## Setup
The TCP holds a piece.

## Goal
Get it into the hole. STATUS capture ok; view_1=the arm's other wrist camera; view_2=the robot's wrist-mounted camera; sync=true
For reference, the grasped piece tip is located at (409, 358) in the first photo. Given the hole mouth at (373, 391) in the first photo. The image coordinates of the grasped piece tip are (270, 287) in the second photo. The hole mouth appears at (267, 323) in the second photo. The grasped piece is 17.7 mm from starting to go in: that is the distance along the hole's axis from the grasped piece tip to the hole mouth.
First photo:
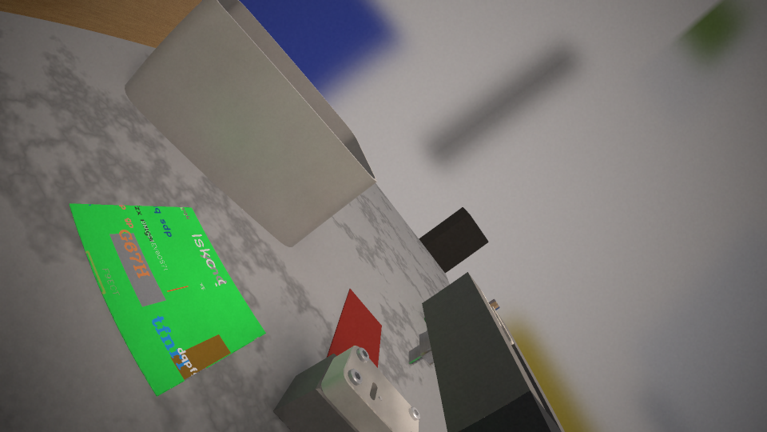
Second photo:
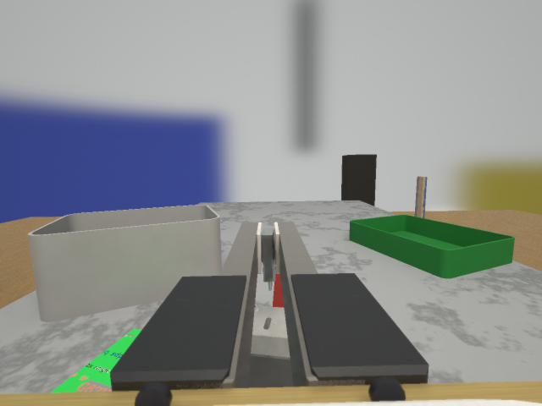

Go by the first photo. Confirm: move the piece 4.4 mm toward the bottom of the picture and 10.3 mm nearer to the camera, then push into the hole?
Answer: No. Swing the piece's rear end 2° further from the camera, pivoting on its tip. Roll it 6° clockwise, as seen from its rear end. Then make that move, and guide it straight in.
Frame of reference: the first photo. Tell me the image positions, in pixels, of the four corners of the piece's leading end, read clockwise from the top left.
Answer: (408, 351), (411, 354), (411, 366), (408, 363)
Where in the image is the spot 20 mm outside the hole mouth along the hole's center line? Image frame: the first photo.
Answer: (413, 368)
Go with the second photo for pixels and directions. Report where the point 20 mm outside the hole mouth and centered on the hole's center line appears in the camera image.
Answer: (267, 292)
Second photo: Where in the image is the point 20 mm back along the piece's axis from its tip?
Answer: (268, 257)
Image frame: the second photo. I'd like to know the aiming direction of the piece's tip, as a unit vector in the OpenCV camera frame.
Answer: [0.05, 0.99, 0.16]
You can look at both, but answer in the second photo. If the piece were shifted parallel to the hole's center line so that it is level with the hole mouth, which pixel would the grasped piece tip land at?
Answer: (270, 312)
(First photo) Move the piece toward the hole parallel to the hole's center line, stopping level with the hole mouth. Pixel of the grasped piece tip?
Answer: (377, 377)
